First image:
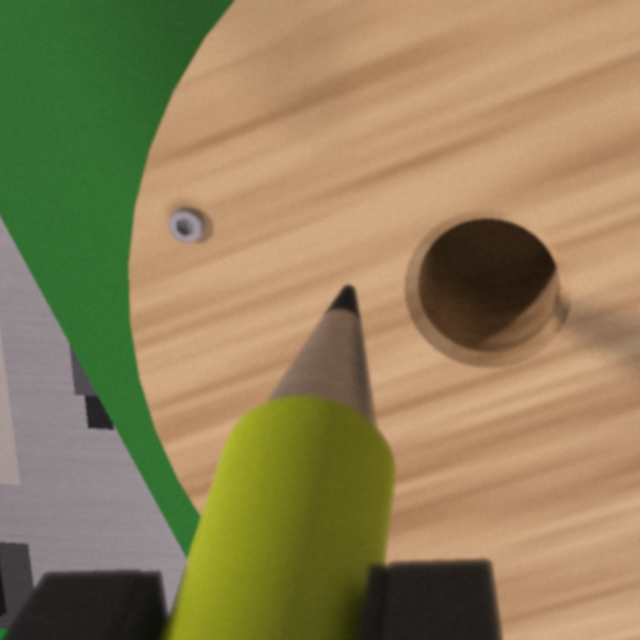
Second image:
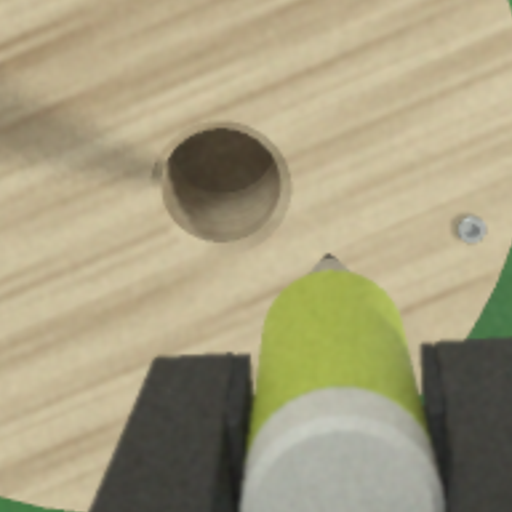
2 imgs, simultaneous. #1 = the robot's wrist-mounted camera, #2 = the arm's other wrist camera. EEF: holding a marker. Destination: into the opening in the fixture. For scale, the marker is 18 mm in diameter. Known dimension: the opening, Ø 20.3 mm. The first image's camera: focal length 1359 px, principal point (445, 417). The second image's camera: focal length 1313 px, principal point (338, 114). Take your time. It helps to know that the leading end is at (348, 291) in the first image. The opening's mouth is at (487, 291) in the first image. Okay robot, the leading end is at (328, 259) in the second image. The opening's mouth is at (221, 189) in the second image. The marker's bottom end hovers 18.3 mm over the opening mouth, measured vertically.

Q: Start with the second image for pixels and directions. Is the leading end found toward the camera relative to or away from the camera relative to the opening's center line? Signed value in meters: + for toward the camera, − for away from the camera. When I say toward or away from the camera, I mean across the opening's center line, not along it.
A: -0.007
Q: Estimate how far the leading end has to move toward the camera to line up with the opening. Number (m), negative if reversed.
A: 0.007
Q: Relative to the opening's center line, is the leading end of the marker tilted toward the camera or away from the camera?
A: Away
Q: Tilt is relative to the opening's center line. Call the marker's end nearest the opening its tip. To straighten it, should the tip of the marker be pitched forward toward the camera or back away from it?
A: The tip should be pitched forward toward the camera.
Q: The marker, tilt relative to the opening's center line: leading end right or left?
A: Right
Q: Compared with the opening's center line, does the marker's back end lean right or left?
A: Left
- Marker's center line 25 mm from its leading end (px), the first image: (326, 392)
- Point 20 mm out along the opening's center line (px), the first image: (478, 346)
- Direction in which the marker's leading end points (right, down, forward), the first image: [0.04, -0.54, 0.84]
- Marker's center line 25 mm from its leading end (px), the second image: (331, 304)
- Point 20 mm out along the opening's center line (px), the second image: (219, 228)
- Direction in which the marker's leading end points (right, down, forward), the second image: [-0.02, -0.14, 0.99]
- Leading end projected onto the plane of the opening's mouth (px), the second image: (321, 220)
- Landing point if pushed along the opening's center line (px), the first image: (368, 245)
